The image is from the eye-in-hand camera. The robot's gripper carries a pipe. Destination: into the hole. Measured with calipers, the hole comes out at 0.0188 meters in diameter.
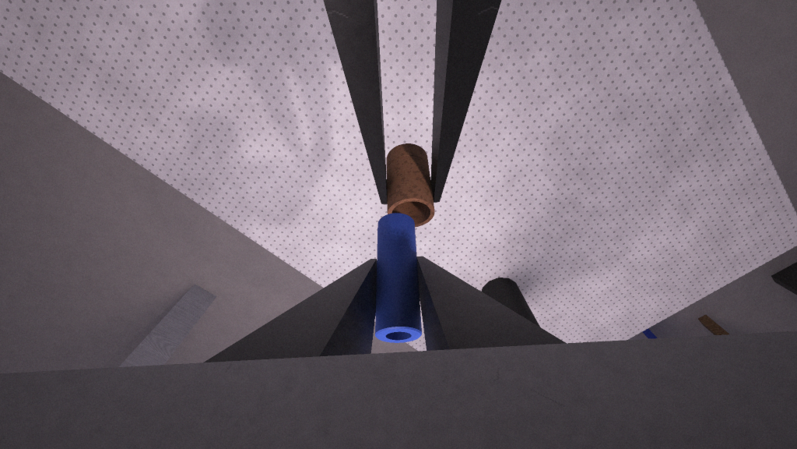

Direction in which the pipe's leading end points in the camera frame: [-0.03, -0.80, 0.60]
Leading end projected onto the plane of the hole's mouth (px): (396, 224)
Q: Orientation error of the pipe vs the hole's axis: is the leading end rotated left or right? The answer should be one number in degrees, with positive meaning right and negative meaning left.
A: 0.8
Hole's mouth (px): (411, 213)
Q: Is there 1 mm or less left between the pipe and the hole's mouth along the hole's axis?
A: Yes
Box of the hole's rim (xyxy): [391, 201, 430, 225]
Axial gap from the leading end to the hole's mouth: 0.4 mm
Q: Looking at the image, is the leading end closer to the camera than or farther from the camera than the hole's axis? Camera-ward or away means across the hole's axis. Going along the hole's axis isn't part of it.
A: Farther
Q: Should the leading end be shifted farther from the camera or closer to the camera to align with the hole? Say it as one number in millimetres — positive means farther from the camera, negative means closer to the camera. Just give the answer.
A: -7.6
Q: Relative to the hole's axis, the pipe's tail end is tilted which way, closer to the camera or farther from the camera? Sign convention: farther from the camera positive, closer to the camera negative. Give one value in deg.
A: -1.5
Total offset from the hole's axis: 10.7 mm
